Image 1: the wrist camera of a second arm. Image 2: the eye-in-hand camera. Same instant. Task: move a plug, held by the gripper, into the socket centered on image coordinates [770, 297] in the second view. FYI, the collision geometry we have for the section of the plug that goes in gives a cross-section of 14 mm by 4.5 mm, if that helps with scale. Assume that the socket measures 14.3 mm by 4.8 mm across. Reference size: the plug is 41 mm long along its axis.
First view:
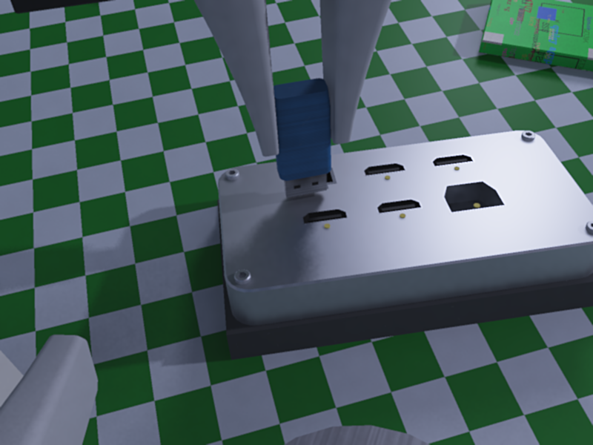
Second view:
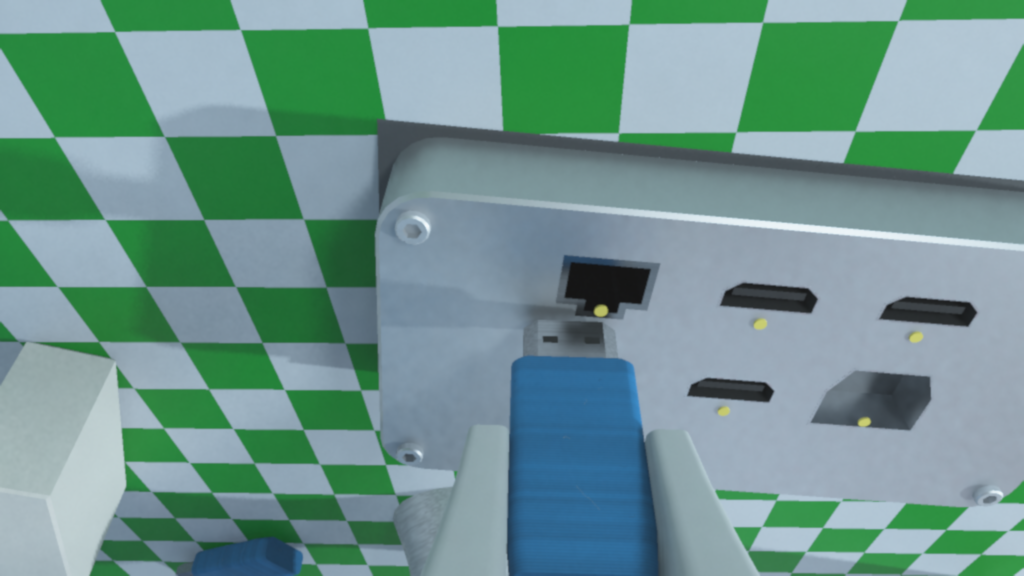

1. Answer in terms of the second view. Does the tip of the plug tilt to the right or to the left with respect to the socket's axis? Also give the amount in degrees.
right, 1°
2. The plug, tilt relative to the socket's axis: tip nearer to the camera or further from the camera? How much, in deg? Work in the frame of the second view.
nearer, 3°
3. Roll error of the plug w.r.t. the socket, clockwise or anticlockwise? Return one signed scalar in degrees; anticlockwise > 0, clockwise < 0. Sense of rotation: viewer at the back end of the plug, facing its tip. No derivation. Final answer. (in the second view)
4
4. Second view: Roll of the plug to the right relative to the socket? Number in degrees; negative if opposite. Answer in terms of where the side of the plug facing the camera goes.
-4
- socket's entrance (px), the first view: (383, 169)
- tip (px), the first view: (305, 190)
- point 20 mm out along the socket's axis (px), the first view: (386, 121)
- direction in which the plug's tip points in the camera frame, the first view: [0.05, 0.70, 0.71]
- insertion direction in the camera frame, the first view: [0.06, 0.73, 0.68]
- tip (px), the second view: (569, 330)
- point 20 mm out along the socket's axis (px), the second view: (811, 396)
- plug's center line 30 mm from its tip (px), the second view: (578, 503)
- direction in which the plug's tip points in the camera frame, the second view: [0.02, -0.66, 0.75]
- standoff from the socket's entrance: 1.9 mm
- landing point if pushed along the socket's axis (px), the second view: (568, 321)
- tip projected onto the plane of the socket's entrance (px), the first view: (305, 194)
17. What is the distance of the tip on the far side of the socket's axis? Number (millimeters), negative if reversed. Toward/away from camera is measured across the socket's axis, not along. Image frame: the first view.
-13.7
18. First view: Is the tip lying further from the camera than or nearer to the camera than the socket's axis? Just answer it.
nearer
